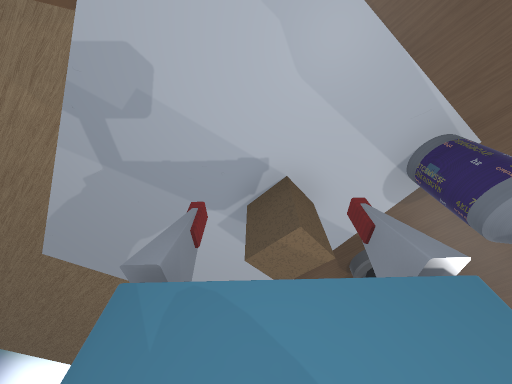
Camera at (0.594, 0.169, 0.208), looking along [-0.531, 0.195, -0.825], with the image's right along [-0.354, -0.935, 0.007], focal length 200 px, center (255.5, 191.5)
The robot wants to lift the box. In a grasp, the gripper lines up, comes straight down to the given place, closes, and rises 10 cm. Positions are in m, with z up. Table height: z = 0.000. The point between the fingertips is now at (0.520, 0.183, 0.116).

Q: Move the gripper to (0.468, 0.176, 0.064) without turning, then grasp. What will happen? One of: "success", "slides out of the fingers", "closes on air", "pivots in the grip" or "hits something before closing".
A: slides out of the fingers

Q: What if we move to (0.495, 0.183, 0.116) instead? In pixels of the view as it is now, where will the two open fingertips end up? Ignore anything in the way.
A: (224, 236) and (352, 233)

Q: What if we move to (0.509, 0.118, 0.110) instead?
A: (317, 184) and (463, 180)
